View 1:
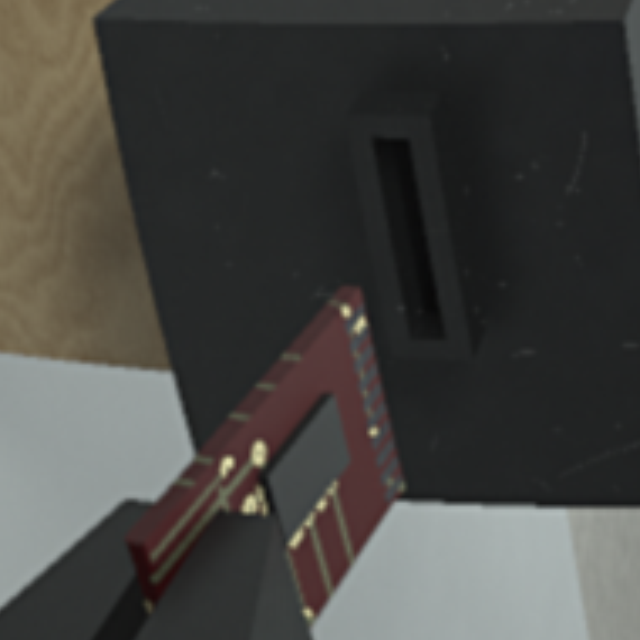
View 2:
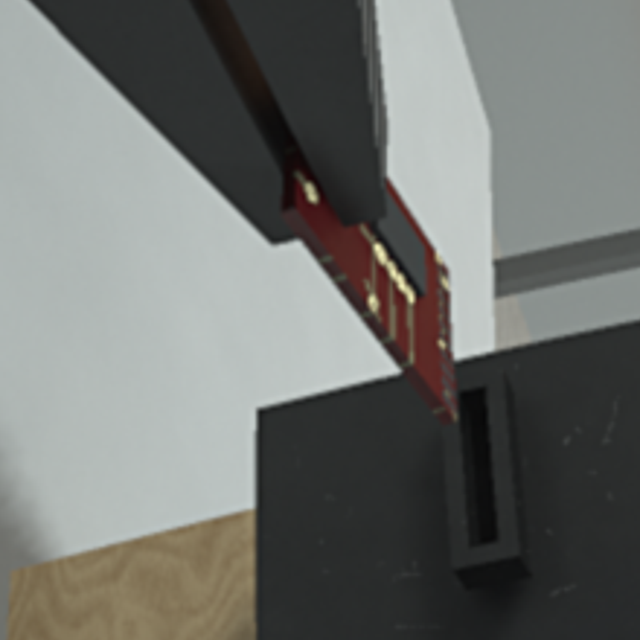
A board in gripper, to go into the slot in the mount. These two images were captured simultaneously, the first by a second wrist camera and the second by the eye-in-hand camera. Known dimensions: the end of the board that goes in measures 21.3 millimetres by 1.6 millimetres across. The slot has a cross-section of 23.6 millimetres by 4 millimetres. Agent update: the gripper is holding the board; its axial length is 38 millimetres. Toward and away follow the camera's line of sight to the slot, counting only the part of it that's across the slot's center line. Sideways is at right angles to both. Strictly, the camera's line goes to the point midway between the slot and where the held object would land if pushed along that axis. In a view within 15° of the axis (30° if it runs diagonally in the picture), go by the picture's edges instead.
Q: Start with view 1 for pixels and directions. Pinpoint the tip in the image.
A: (374, 389)
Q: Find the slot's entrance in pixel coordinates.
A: (409, 241)
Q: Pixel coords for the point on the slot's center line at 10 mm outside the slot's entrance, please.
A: (382, 289)
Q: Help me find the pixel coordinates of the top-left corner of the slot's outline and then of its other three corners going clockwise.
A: (371, 137), (409, 137), (447, 340), (410, 339)
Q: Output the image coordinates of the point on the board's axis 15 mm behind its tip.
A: (304, 483)
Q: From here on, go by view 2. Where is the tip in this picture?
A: (446, 346)
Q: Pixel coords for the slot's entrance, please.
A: (477, 464)
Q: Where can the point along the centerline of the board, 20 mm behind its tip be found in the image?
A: (371, 240)
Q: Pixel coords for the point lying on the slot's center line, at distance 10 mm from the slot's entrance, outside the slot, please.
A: (455, 422)
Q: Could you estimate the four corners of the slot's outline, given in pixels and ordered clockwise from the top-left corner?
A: (457, 391), (486, 385), (499, 541), (469, 548)
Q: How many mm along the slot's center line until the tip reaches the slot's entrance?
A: 26 mm
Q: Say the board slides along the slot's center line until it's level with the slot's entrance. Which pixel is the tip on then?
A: (504, 464)
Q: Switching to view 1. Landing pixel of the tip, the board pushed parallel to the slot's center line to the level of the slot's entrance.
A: (444, 250)
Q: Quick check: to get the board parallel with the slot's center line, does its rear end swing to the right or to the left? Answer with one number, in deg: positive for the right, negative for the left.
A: 6
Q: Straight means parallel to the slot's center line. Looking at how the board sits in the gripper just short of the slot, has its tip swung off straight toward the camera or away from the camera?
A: Its tip has swung 4° toward the camera.
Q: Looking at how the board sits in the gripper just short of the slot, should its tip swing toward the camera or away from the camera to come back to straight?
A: Its tip should swing 4° away from the camera.
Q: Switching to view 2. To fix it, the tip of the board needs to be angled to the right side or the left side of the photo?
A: It needs to be angled to the left side.
